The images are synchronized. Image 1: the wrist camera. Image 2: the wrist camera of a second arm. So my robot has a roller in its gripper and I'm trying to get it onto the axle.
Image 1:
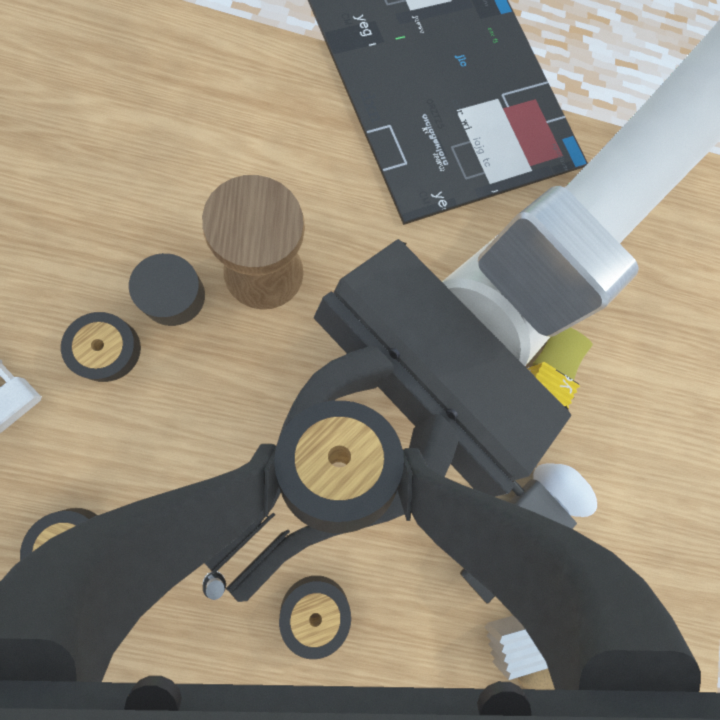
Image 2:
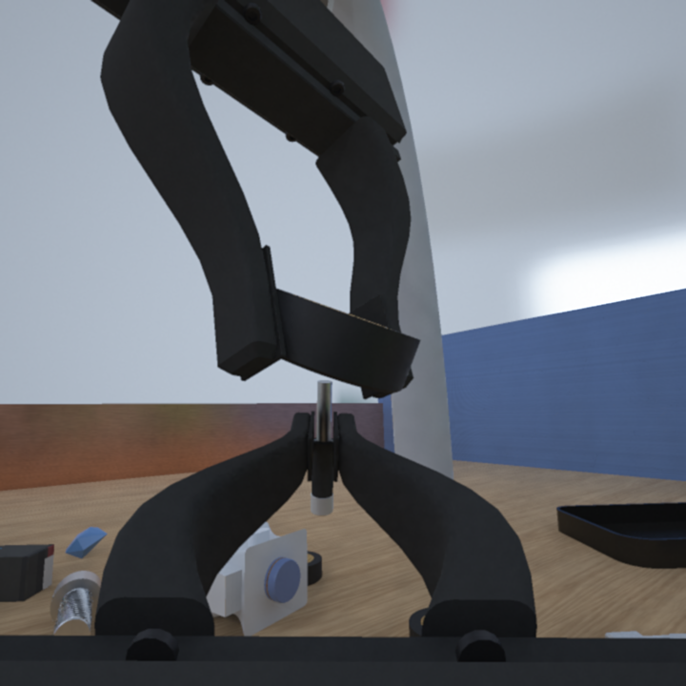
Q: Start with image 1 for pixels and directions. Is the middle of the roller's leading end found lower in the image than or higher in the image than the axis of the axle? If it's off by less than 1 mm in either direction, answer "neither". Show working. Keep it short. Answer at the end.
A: Leading end at (338, 472), axle at (215, 590)
Gap along the axis ≈ 13.6 mm
Pushed straight on, it lands at (328, 479)
Its miss has a component of 112.2 px up in the image
Scale that way ≈ 3.4 px/mm
Offset = 112.2 / 3.4 = 33.0 mm
=> higher
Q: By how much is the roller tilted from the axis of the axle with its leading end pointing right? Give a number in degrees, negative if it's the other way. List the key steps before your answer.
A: Leading end at (338, 472)
10 mm back along its center line: (339, 459)
If it were straight, that would be at (347, 466)
The difference has a component of 7.8 px left
At about 3.31 px/mm, that's 7.8 / 3.31 = 2.4 mm
Its tail end leans asin(2.4 / 10) = 14° that way, so its leading end points right
=> 14
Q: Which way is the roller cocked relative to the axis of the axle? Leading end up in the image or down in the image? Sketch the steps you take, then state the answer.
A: Leading end at (338, 472)
10 mm back along its center line: (339, 459)
If it were straight, that would be at (347, 466)
The difference has a component of 7.1 px up in the image
At about 3.44 px/mm, that's 7.1 / 3.44 = 2.1 mm
Its tail end leans asin(2.1 / 10) = 12° that way, so its leading end points down in the image
=> down
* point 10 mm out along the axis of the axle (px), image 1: (215, 592)
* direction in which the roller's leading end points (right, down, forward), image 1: [-0.04, 0.57, 0.82]
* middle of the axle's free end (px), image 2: (324, 381)
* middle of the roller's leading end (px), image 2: (324, 363)
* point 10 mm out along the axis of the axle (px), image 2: (325, 352)
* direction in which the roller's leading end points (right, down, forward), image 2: [-0.34, 0.94, 0.08]
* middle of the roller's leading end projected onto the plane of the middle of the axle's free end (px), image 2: (322, 421)
